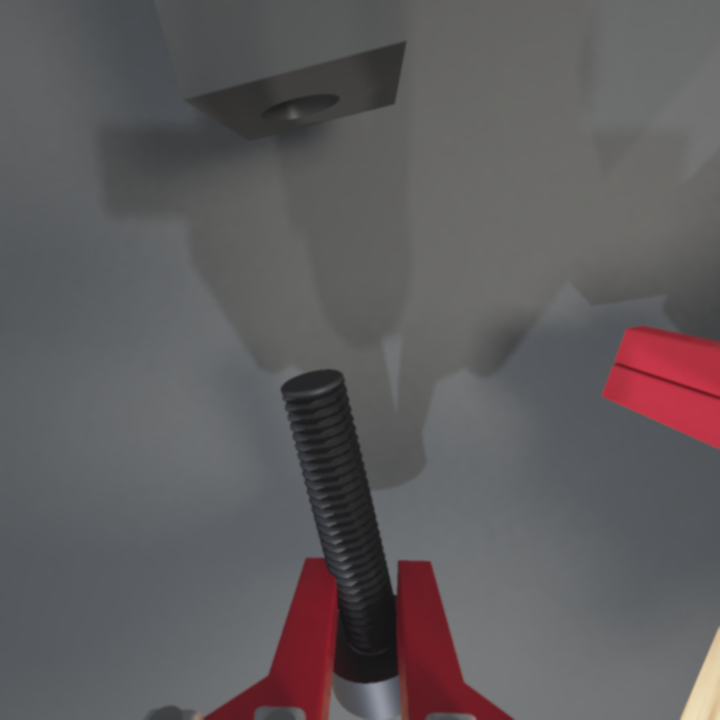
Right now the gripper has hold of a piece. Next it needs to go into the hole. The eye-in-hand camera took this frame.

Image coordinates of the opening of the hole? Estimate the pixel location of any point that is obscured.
(300,107)
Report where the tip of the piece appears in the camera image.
(311,380)
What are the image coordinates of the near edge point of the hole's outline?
(300,97)
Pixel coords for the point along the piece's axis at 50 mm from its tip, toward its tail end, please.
(366,604)
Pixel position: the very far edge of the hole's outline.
(300,117)
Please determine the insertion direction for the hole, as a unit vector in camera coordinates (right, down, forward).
[-0.22, -0.94, -0.26]
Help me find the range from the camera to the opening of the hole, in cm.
9.1 cm
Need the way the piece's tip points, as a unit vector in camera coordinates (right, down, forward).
[-0.20, -0.94, -0.28]
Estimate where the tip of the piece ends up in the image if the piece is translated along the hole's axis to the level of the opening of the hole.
(241,116)
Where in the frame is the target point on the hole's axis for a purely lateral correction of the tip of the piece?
(360,363)
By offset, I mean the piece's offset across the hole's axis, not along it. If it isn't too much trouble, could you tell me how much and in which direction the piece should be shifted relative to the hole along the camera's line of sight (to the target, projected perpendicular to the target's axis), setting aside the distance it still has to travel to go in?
3 mm away from the camera
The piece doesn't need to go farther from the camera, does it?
Yes, it does.
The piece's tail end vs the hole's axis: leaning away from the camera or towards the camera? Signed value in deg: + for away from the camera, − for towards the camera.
1
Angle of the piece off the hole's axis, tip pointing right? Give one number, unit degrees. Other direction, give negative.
1
